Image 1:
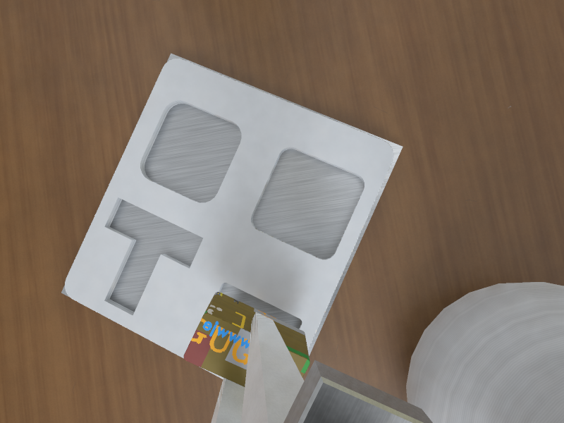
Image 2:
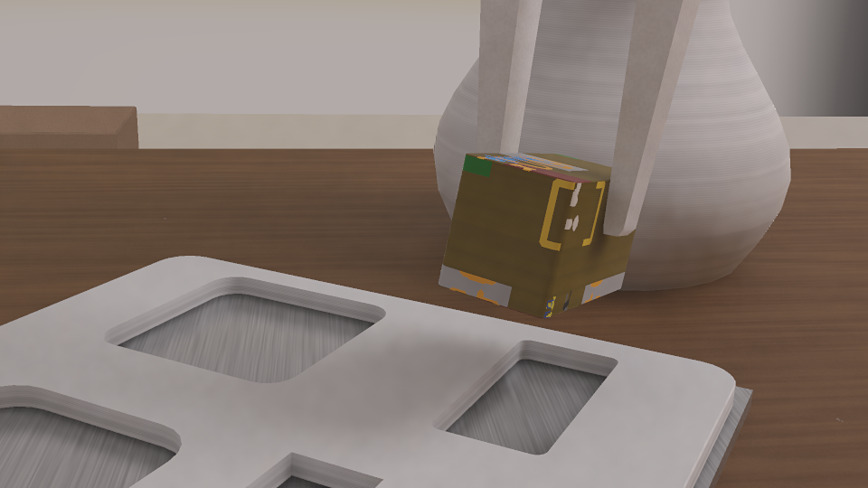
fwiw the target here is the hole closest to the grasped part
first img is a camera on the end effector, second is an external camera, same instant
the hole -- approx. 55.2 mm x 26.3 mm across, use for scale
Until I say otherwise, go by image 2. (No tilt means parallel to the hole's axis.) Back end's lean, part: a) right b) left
a
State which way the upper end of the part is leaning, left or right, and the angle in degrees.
Right, 9 degrees
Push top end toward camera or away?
toward
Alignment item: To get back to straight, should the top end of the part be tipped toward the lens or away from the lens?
The top end should be tipped 8° toward the lens.
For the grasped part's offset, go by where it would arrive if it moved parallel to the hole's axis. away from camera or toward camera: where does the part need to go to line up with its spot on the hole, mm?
toward camera, 3 mm
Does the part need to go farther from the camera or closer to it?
Closer to the camera, by 3 mm.
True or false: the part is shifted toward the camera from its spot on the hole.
False
